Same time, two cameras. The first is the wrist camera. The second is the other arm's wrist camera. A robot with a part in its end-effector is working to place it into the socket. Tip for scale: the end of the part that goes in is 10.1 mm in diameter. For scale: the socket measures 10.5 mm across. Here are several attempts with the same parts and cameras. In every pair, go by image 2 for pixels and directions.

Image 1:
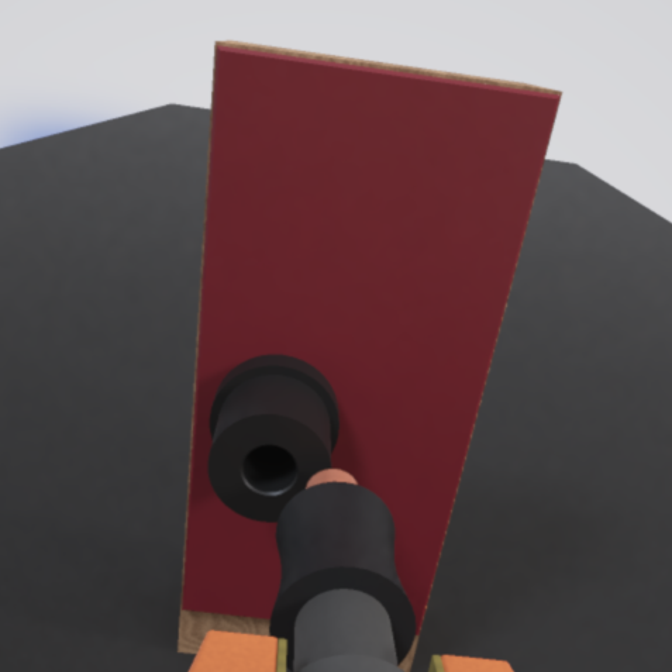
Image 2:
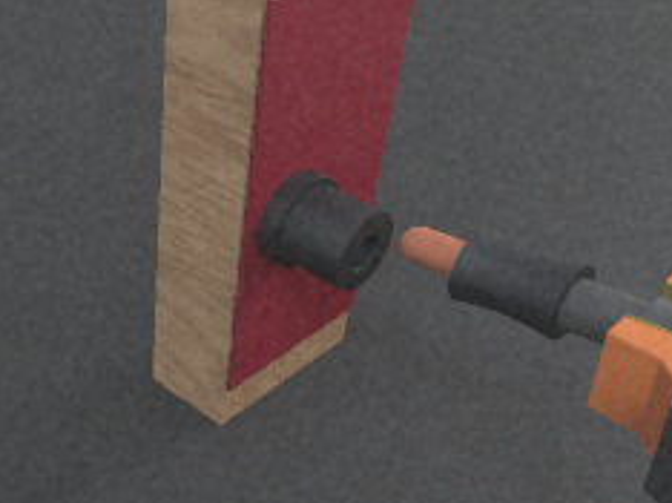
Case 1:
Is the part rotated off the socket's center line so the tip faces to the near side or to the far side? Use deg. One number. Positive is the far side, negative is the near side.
2.9
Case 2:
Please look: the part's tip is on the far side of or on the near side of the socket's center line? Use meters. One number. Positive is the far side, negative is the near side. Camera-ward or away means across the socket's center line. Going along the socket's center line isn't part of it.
0.0092
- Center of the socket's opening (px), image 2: x=365, y=252

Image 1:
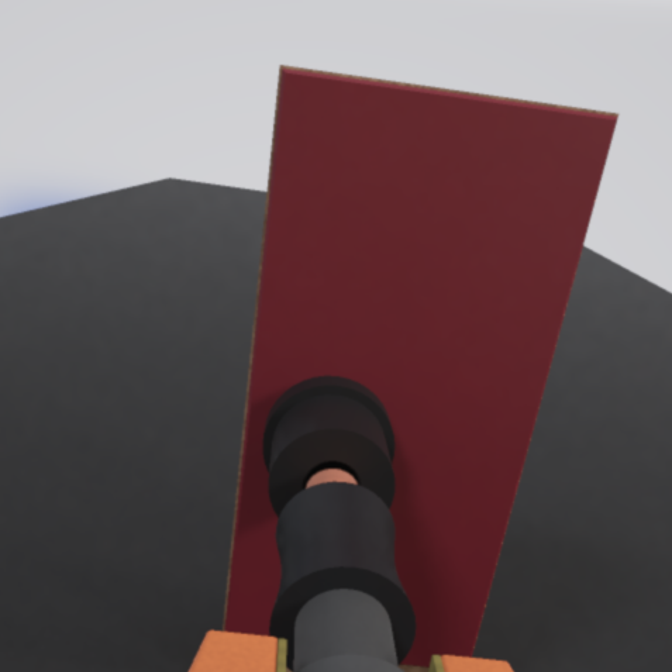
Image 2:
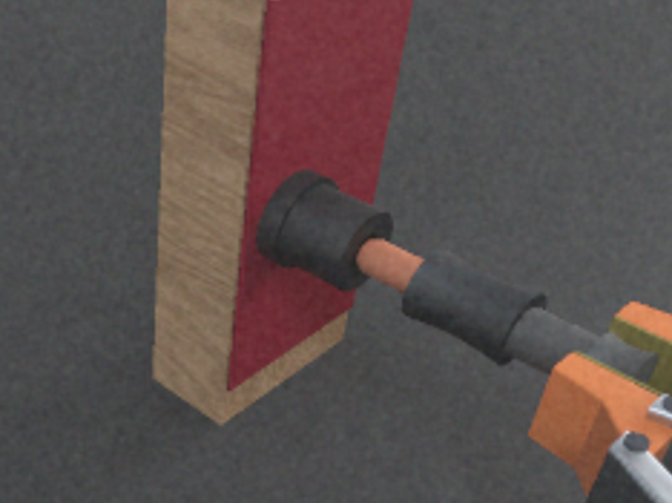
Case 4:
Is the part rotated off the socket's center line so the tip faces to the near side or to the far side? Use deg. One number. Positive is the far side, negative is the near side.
0.0
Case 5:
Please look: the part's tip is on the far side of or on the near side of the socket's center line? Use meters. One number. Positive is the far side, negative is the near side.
0.0000
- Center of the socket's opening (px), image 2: x=365, y=252

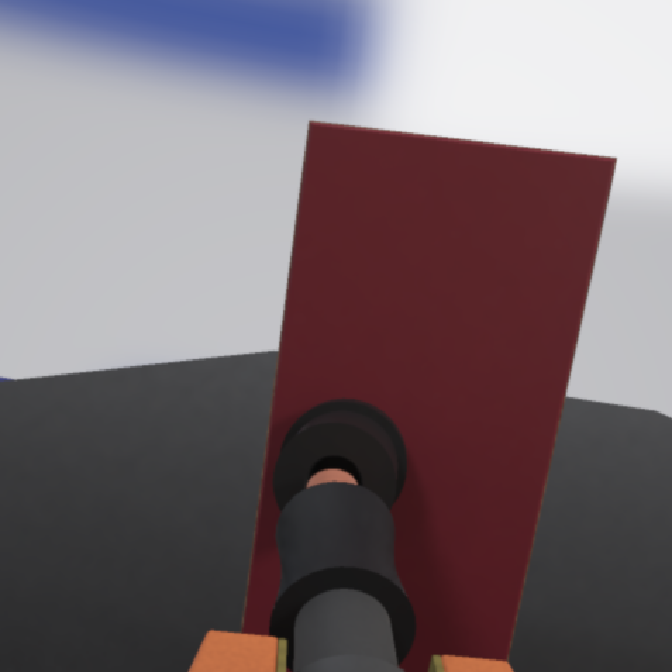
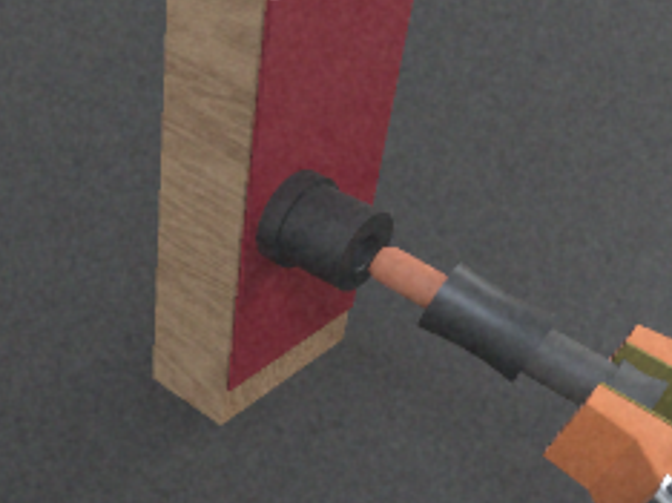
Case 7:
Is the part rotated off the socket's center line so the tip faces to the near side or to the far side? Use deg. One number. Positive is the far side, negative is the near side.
-14.7
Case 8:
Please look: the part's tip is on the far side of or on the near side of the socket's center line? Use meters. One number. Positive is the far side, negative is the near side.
0.0000
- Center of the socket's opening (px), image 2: x=365, y=252

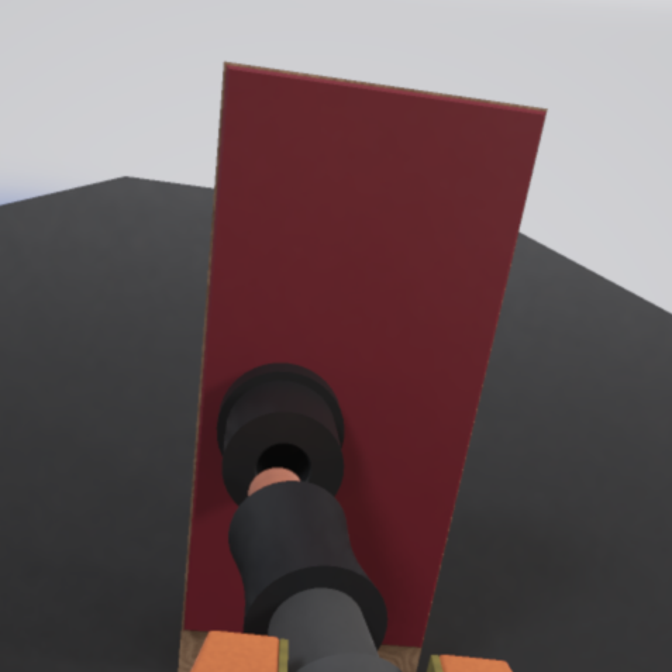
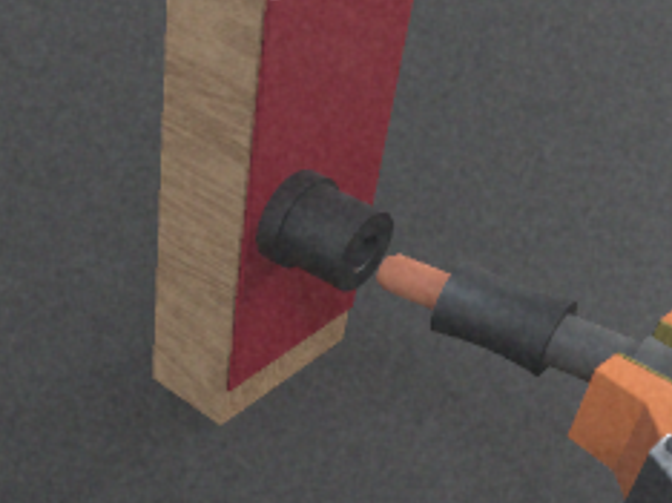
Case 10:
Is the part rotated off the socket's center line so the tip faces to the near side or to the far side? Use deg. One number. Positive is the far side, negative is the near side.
-4.6
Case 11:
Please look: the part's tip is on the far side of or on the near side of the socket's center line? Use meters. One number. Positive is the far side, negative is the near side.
-0.0011
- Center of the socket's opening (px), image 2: x=365, y=252

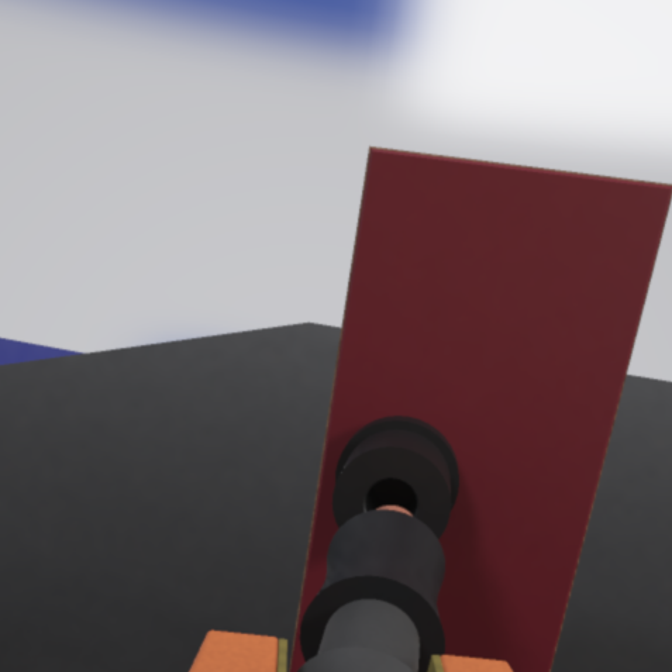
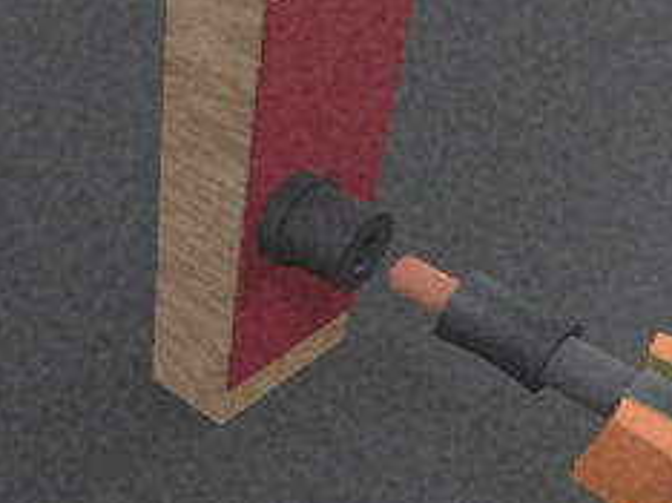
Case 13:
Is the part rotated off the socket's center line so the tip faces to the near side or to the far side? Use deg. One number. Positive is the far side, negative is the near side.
-2.6
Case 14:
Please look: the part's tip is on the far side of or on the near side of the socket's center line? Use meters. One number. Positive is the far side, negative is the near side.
0.0018
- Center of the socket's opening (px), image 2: x=365, y=252
